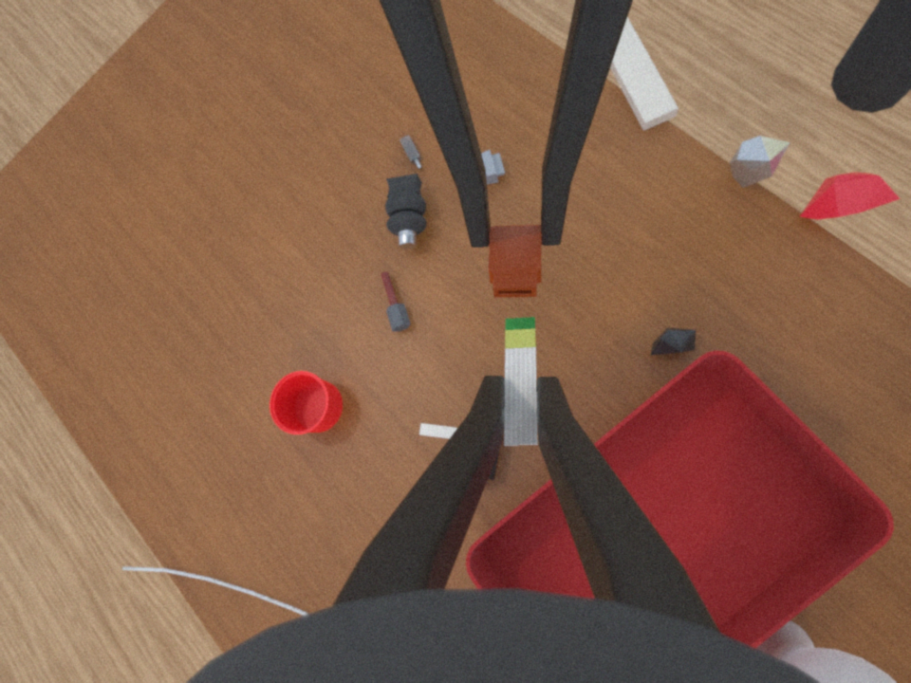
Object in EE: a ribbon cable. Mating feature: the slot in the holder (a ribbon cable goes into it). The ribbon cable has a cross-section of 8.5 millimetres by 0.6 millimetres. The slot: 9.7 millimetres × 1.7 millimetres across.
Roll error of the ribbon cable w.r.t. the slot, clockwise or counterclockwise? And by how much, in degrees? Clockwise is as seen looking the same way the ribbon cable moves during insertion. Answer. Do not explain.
5° counterclockwise
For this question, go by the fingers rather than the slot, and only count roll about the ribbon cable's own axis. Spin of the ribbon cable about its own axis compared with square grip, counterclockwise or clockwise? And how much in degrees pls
6° counterclockwise
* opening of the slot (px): (514,292)
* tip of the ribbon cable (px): (520,318)
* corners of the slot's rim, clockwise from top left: (498,291), (531,290), (531,294), (498,294)
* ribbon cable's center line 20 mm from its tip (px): (520,380)
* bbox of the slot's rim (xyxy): [498, 290, 531, 294]
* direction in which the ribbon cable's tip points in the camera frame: [0.05, -0.87, 0.49]
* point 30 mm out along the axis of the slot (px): (513,383)
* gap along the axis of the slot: 8.9 mm
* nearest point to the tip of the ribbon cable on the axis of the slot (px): (514,318)
